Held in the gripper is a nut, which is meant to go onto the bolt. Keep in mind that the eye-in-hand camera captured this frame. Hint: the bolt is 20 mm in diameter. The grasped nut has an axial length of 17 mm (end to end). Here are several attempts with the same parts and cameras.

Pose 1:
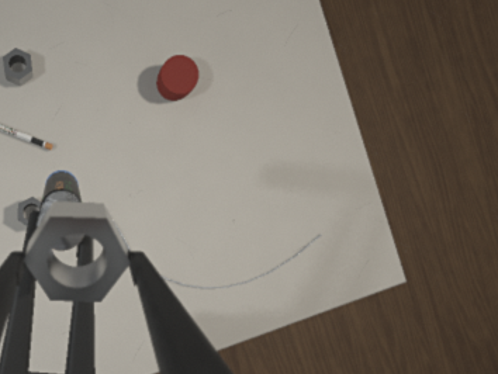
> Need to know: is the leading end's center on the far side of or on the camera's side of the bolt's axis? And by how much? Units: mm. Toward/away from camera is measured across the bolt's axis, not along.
3.2 mm to the far side
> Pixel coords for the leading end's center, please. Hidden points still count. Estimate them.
[77, 242]

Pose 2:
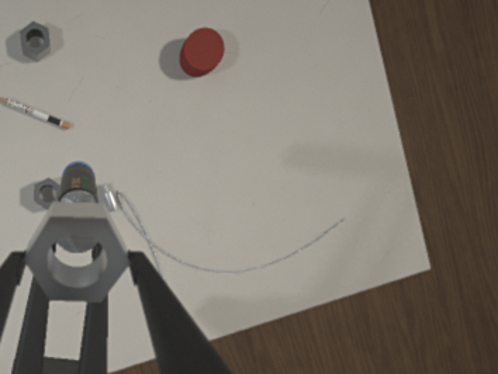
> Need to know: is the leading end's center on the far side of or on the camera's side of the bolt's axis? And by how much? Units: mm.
0.0 mm
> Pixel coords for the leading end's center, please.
[77, 242]

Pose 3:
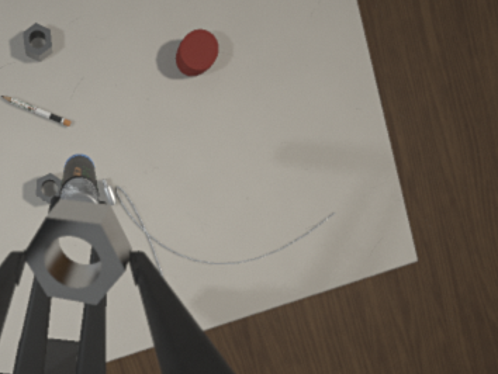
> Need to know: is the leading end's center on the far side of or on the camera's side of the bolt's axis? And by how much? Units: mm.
0.1 mm to the far side
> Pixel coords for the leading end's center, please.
[84, 241]

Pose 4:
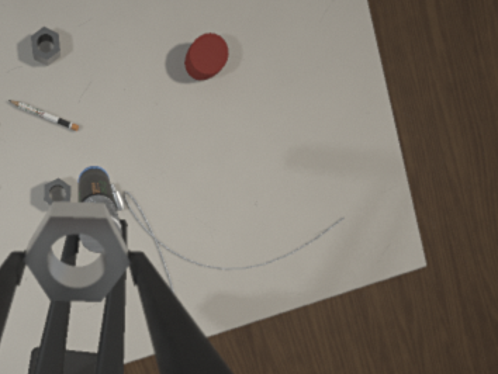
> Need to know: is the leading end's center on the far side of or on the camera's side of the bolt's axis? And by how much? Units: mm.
7.9 mm to the camera's side
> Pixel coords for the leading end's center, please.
[77, 242]
